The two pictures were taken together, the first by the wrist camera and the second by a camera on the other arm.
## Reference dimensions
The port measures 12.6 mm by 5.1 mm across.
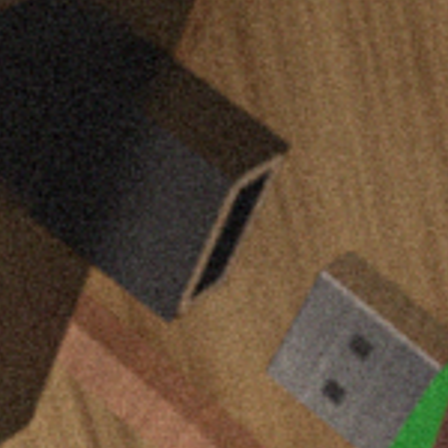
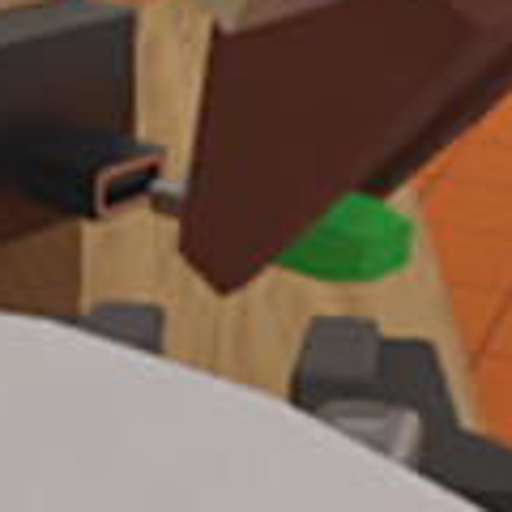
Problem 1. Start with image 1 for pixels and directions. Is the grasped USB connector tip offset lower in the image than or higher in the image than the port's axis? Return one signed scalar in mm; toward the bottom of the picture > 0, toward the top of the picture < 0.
1.1
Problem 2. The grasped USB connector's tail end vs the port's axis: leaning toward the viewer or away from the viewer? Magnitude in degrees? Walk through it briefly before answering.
Tip at [306, 310]
10 mm back along its center line: [405, 391]
If it were straight, that would be at [407, 388]
The difference has a component of 0.2 px away from the viewer
At about 1.81 px/mm, that's 0.2 / 1.81 = 0.1 mm
Its tail end leans asin(0.1 / 10) = 1° that way, so its tip points toward the viewer
=> Away, 1°
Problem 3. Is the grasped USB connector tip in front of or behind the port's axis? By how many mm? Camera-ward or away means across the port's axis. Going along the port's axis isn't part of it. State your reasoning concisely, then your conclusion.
Image 1: tip at [306, 310], port at [229, 235]
Image 2: tip at [177, 188], port at [132, 184]
Let g be the gap along the axis, d the offset away from image 1's camera, and s the offset downward in image 1
s ≈ 1.1 mm
In image 1 it looks 8.3 mm out along the axis: 0.96 g + 0.28 d = 8.3
In image 2 it looks -1.5 mm across the axis (down is positive): 0.97 d - 0.25 s = -1.5
Solving: g = 9.0 mm, d = -1.3 mm
=> In front, 1.3 mm
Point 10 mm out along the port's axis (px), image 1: [327, 310]
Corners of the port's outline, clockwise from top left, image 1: [237, 188], [274, 165], [222, 278], [186, 303]
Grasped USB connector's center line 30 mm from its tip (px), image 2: [337, 236]
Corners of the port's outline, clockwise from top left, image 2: [103, 179], [160, 159], [159, 190], [102, 211]
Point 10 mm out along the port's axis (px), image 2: [182, 200]
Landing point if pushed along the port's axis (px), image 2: [132, 174]
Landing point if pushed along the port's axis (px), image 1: [217, 243]
